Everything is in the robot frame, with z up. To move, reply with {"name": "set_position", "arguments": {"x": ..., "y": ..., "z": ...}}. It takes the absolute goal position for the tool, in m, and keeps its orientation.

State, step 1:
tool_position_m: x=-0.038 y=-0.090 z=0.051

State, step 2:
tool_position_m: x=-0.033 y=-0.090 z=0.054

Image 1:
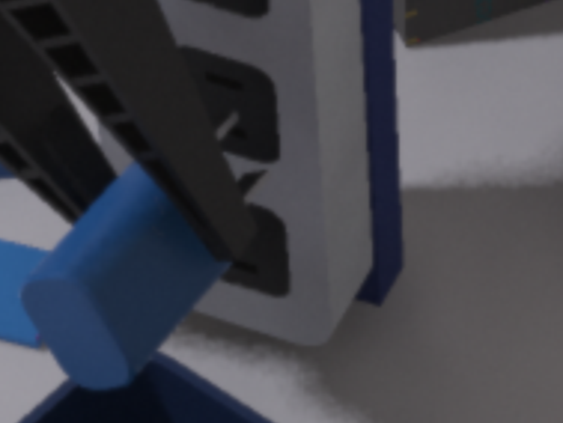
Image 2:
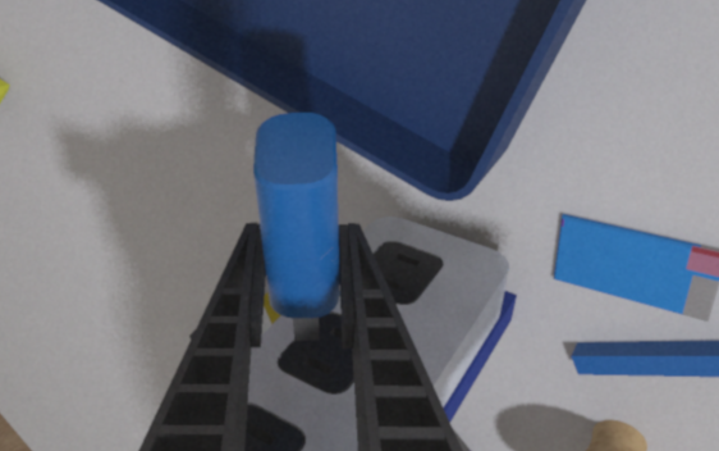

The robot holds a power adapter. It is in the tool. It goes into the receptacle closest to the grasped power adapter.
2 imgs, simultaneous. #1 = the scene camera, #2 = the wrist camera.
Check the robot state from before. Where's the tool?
x=-0.033 y=-0.090 z=0.054
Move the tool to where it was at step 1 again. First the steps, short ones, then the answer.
Now at x=-0.033 y=-0.090 z=0.054
Move by x=-0.005 y=0.000 z=-0.003
x: -0.033 - 0.005 = -0.038
y: -0.090 + 0.000 = -0.090
z: 0.054 - 0.003 = 0.051
Answer: {"name": "set_position", "arguments": {"x": -0.038, "y": -0.090, "z": 0.051}}
